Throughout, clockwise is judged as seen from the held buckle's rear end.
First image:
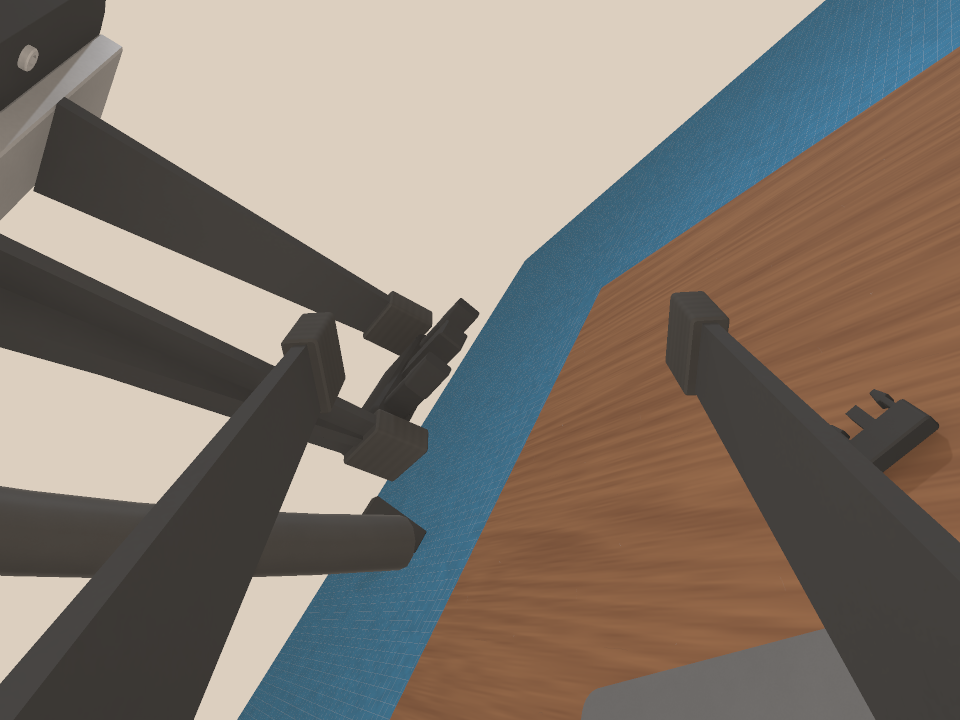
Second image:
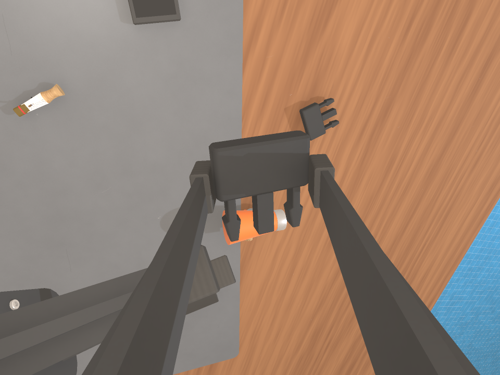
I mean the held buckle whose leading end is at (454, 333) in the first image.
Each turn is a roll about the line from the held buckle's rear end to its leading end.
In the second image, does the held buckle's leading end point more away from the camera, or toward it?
away

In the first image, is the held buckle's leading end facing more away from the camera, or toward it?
toward

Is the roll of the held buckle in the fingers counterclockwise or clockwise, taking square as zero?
counterclockwise
